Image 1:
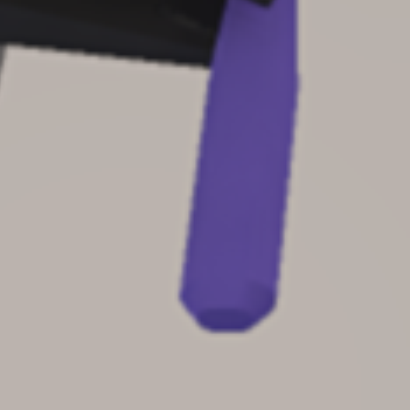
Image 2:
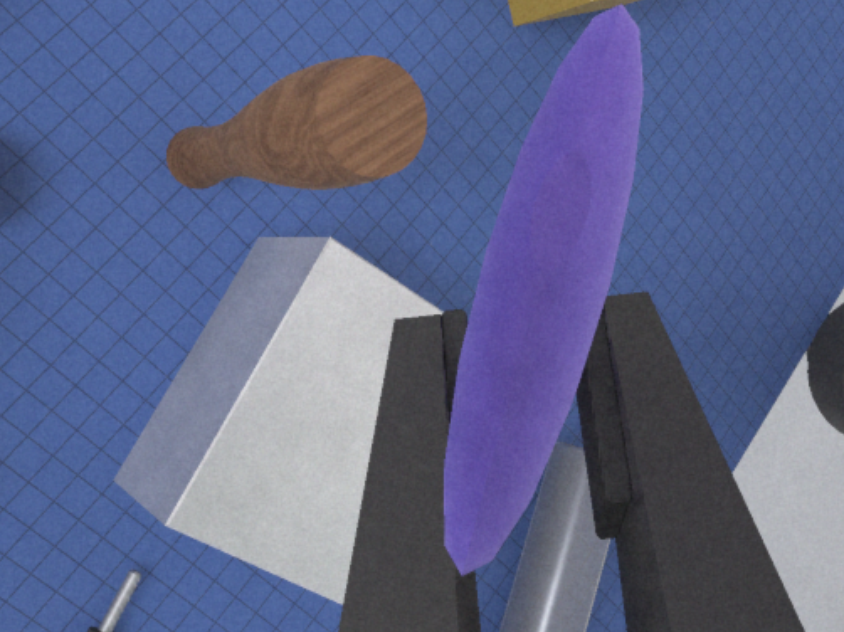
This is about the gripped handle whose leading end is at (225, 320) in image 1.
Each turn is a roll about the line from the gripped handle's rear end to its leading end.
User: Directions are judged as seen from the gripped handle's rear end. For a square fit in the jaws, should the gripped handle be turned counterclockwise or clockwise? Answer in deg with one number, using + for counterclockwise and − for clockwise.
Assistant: 22

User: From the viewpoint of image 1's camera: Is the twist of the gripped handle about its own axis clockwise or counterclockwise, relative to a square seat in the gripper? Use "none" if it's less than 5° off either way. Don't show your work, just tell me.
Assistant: counterclockwise

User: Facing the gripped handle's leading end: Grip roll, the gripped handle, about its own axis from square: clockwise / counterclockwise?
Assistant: counterclockwise
